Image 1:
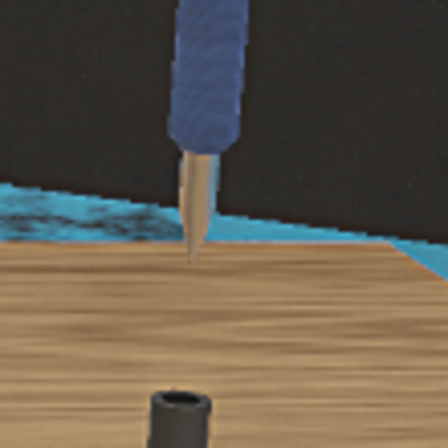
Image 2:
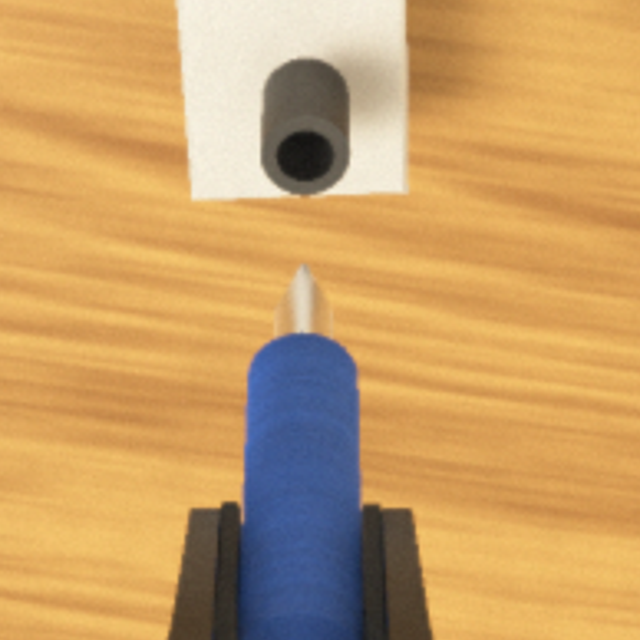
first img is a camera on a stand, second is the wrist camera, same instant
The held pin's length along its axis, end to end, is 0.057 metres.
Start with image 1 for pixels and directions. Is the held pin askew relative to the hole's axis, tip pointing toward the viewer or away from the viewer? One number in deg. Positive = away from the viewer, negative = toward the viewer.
-0.2
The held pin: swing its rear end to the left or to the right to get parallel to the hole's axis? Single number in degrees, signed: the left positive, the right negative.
0.1
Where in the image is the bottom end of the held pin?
(192, 261)
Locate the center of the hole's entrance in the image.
(181, 399)
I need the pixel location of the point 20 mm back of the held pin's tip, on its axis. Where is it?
(204, 120)
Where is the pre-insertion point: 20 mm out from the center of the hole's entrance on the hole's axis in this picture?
(192, 265)
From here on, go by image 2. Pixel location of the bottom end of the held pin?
(304, 267)
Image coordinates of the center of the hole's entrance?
(305, 156)
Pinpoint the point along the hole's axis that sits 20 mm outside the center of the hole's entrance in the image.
(304, 264)
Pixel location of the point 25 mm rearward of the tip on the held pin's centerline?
(302, 427)
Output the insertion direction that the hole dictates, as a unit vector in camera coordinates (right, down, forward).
[0.03, -0.63, 0.77]
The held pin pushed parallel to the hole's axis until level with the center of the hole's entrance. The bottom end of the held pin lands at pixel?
(304, 156)
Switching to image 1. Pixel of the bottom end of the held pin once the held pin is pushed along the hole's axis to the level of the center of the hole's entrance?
(181, 399)
